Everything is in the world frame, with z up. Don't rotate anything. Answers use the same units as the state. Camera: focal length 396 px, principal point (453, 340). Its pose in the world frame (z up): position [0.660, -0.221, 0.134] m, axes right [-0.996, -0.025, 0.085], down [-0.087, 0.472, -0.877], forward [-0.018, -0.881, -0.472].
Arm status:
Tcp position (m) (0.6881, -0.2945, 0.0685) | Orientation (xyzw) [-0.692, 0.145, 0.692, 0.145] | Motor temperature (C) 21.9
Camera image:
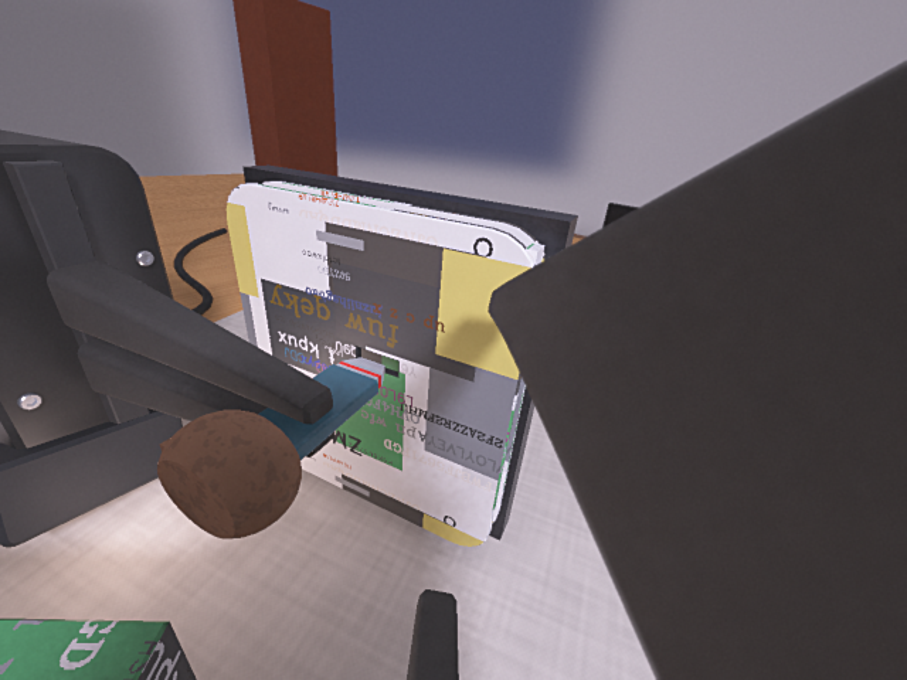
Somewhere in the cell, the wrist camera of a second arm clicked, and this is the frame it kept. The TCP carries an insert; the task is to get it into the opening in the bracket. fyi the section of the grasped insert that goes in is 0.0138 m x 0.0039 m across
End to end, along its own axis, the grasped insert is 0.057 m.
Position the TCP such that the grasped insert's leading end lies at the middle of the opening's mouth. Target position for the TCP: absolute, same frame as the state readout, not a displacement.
(0.6872, -0.2965, 0.0685)
